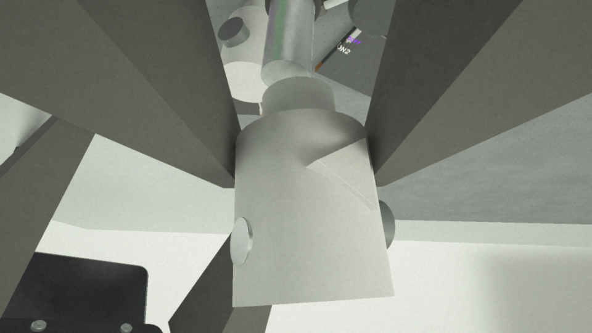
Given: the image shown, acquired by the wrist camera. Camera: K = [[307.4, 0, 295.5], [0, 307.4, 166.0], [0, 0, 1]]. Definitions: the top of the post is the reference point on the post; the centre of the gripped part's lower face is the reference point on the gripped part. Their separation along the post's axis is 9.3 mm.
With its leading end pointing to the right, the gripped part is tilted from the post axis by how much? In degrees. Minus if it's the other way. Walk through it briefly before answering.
Leading end at (297, 99)
50 mm back along its center line: (308, 245)
If it were straight, that would be at (286, 245)
The difference has a component of 22.3 px to the right
At about 3.51 px/mm, that's 22.3 / 3.51 = 6.4 mm
Its rear end leans asin(6.4 / 50) = 7° that way, so its leading end points to the left
Answer: -7
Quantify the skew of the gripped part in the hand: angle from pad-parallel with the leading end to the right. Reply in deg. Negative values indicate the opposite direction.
-3
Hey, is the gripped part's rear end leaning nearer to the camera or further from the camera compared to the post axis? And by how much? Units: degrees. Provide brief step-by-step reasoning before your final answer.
If it were straight, the gripped part would be seen about 55° from end-on
It's seen about 54° from end-on
Its rear end leans 55 - 54 = 1° nearer to the camera, so its leading end points further from the camera
Answer: nearer, 1 deg
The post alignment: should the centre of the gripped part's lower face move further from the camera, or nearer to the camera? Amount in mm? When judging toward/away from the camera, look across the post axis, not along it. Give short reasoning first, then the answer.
Leading end at (297, 99), post at (285, 77)
Gap along the axis ≈ 9.3 mm
Pushed straight on, it lands at (299, 78)
Its miss has a component of 0.8 px nearer to the camera
Scale that way ≈ 1.82 px/mm
Offset = 0.8 / 1.82 = 0.4 mm
Answer: further, 0.4 mm
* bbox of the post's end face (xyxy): [260, 59, 310, 93]
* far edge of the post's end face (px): (284, 92)
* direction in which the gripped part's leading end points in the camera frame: [-0.06, -0.92, 0.40]
